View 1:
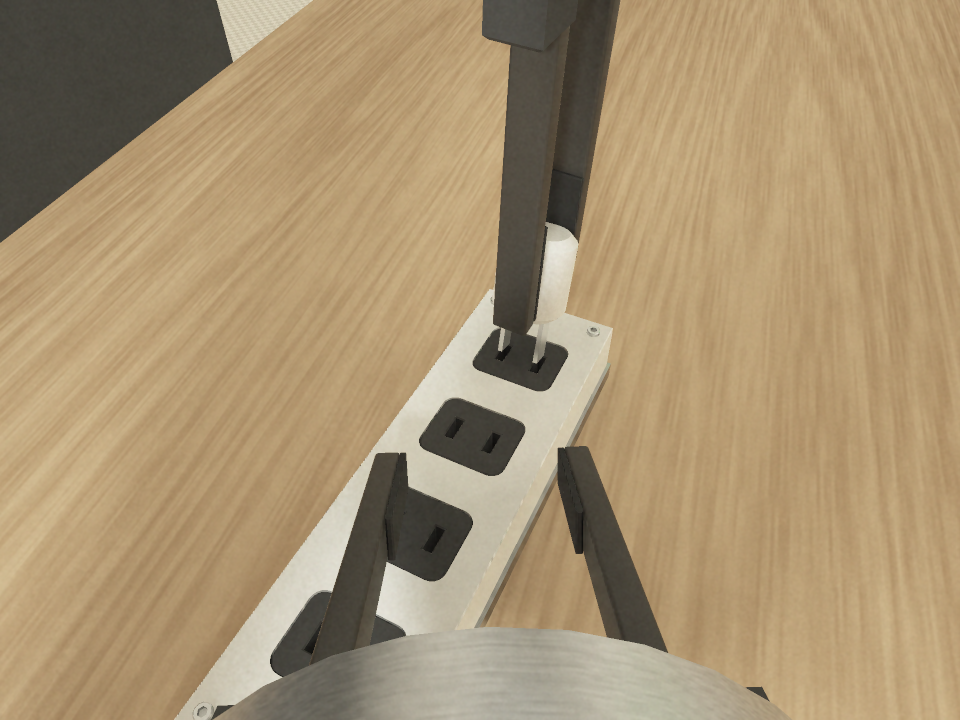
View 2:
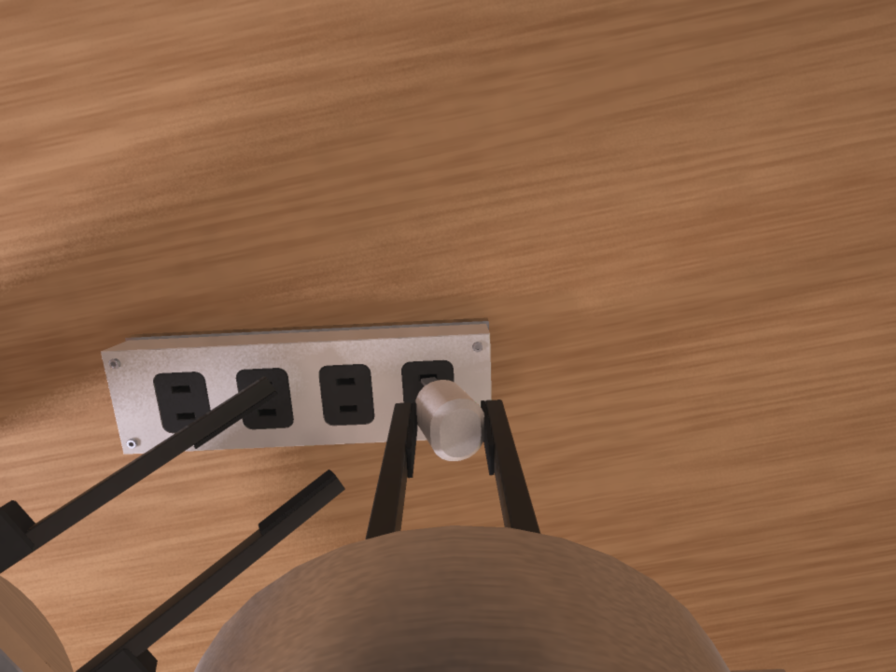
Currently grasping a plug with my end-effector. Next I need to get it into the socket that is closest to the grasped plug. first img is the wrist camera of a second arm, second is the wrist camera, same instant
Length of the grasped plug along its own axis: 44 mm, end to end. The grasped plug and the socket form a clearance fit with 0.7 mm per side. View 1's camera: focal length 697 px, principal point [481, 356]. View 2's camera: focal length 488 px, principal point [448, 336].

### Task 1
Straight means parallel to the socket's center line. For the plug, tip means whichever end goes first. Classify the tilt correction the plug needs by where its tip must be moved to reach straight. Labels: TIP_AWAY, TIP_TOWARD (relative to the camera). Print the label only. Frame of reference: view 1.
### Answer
TIP_AWAY
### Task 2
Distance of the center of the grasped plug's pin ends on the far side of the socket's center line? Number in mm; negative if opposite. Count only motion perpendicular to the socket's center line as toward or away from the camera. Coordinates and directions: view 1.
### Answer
0
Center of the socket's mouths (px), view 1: [520, 357]
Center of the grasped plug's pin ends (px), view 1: [520, 353]
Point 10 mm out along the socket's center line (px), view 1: [521, 336]
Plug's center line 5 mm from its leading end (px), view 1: [522, 341]
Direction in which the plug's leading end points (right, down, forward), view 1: [-0.11, 0.85, 0.52]
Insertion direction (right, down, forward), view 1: [0.01, 0.69, 0.73]
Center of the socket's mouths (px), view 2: [428, 391]
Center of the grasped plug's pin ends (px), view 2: [428, 393]
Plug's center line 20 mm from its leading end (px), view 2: [441, 409]
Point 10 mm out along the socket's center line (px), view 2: [428, 399]
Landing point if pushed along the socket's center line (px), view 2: [428, 391]
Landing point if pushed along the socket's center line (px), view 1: [520, 357]
